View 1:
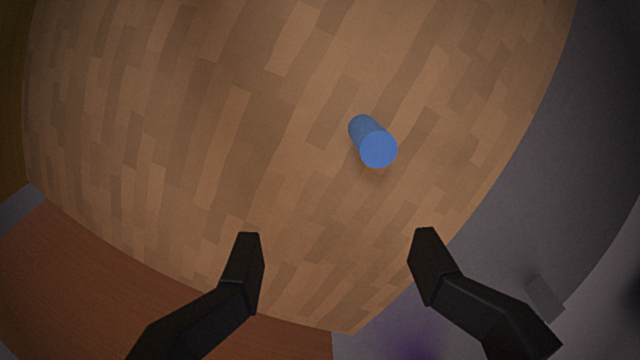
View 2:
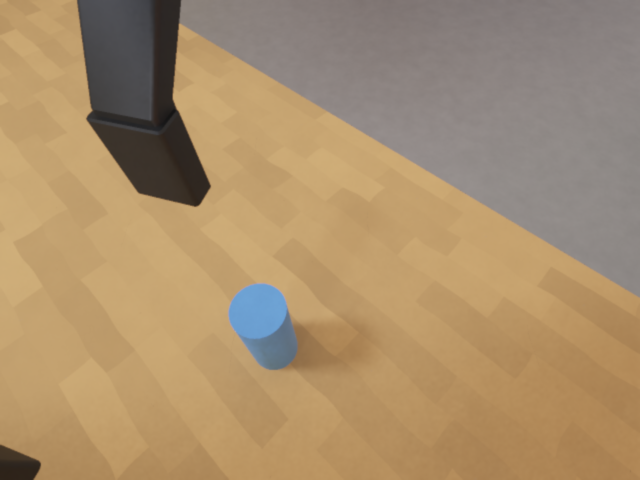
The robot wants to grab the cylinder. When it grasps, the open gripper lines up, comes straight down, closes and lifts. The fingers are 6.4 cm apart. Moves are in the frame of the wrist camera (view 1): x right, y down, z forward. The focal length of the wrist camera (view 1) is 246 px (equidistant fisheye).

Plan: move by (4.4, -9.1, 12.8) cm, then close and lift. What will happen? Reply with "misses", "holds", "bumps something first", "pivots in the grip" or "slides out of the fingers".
slides out of the fingers

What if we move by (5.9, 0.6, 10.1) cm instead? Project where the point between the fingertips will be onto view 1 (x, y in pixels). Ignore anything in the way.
(398, 221)

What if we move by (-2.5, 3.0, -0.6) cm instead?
(279, 316)

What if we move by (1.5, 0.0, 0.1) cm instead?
(372, 248)

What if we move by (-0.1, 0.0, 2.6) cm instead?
(332, 236)

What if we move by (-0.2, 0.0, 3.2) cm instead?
(331, 233)

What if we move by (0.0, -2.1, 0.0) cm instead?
(338, 199)

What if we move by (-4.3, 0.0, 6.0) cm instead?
(267, 223)

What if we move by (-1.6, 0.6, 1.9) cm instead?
(303, 250)
